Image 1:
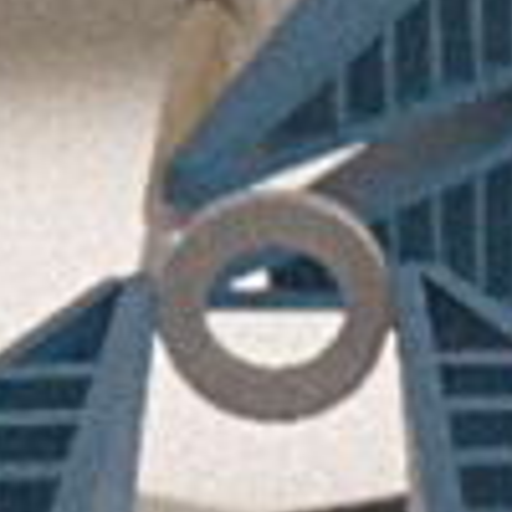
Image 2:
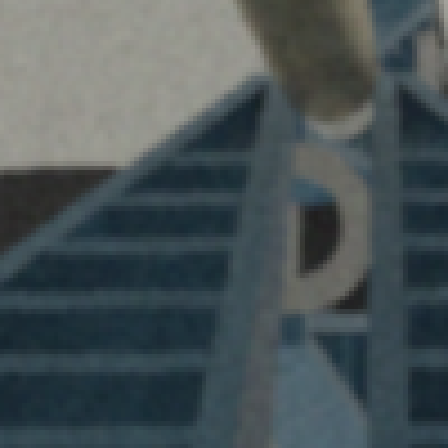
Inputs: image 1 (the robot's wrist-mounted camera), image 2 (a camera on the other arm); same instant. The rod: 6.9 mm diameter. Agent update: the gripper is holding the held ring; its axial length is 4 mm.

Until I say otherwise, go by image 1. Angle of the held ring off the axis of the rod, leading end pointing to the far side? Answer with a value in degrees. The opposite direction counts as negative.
0
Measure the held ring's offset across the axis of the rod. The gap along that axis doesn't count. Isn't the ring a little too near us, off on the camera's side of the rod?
Yes
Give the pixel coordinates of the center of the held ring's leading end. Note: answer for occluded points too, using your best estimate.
[275, 298]
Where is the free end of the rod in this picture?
[172, 272]
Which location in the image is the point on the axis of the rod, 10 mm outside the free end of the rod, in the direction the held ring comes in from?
[168, 304]
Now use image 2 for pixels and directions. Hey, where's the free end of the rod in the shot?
[339, 104]
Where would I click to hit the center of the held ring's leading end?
[291, 226]
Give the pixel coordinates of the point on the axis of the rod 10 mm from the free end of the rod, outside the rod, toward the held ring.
[343, 116]
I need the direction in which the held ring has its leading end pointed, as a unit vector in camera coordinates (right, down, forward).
[-0.01, -0.12, -0.99]
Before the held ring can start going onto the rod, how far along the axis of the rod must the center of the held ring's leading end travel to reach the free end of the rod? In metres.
0.030 m
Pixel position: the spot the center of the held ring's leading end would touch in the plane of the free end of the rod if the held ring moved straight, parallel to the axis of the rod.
[271, 206]
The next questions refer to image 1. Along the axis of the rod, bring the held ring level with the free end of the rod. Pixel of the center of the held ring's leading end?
[274, 201]
